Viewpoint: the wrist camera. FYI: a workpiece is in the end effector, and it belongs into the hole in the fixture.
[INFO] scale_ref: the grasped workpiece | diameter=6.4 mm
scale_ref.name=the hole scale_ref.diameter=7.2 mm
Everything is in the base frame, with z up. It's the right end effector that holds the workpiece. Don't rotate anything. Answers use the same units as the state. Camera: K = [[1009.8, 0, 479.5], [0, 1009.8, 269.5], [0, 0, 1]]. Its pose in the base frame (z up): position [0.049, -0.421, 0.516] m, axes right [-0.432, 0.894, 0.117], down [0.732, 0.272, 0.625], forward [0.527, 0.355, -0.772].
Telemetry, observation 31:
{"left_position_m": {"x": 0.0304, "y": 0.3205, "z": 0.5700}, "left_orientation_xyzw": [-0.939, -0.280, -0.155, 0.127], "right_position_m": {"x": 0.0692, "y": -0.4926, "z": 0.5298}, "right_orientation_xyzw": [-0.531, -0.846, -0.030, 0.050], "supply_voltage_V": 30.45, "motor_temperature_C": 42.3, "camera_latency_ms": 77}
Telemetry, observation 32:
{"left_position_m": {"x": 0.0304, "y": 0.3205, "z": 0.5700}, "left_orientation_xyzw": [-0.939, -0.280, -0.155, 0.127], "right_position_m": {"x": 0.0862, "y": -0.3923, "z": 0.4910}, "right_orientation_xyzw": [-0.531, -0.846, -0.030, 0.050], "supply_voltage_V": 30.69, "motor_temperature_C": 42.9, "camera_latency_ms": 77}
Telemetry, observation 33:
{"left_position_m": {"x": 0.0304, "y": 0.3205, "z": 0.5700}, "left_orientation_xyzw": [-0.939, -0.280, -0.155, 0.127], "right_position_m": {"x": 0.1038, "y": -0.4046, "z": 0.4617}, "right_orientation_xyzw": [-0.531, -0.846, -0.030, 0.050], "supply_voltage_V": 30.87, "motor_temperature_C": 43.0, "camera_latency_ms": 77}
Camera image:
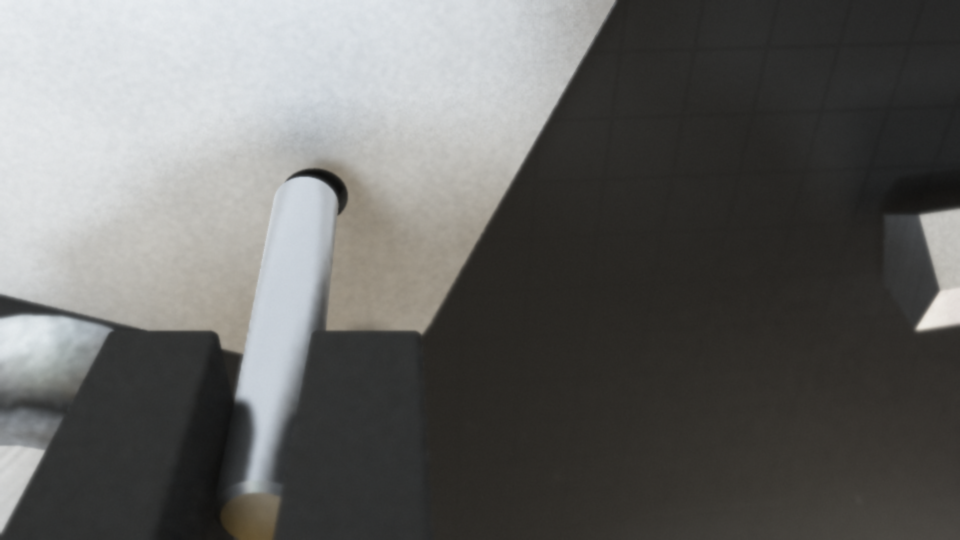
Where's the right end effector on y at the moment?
-0.4046
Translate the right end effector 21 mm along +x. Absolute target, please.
{"x": 0.1248, "y": -0.4046, "z": 0.4617}
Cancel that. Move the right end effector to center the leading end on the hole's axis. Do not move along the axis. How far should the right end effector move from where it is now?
{"x": 0.0030, "y": 0.0019, "z": 0.0000}
